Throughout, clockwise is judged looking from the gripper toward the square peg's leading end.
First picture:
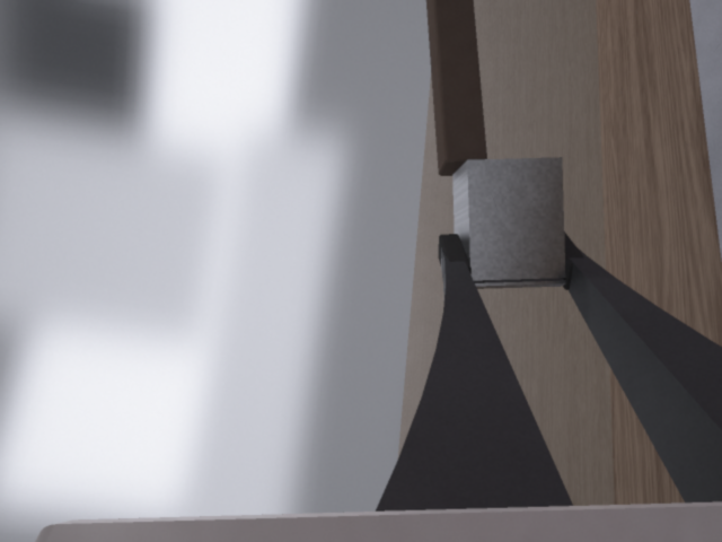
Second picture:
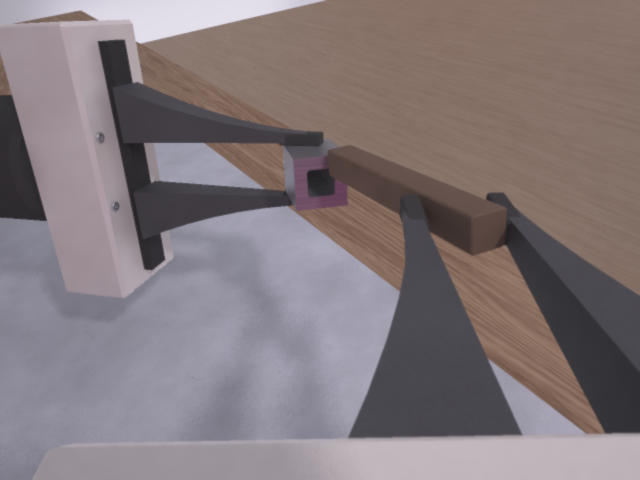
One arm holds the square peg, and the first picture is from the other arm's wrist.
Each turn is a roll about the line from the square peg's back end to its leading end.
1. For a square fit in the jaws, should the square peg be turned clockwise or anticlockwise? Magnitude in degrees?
Clockwise, 4°

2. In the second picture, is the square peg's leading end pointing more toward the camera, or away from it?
Away
